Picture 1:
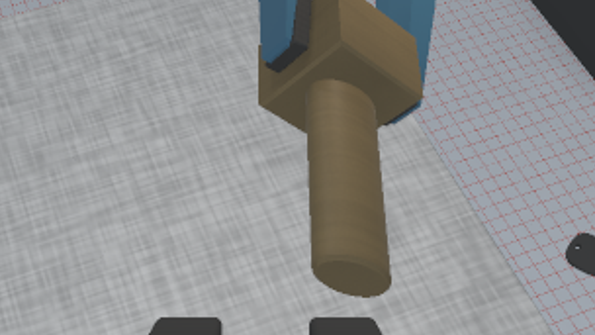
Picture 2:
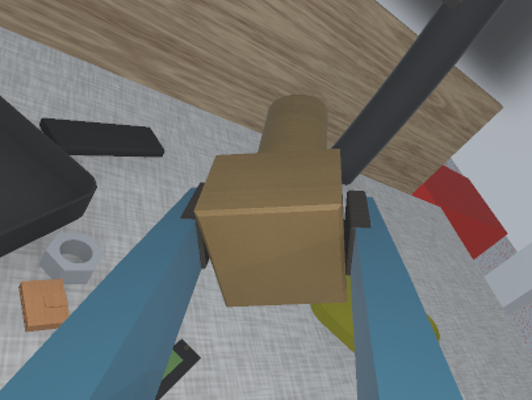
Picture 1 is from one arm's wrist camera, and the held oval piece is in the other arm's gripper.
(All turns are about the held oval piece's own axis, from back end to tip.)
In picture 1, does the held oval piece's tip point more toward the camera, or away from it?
toward
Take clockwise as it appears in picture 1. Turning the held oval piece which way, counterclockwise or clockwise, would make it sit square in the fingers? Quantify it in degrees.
counterclockwise, 7°
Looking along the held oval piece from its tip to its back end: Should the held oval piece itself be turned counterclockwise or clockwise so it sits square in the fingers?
counterclockwise
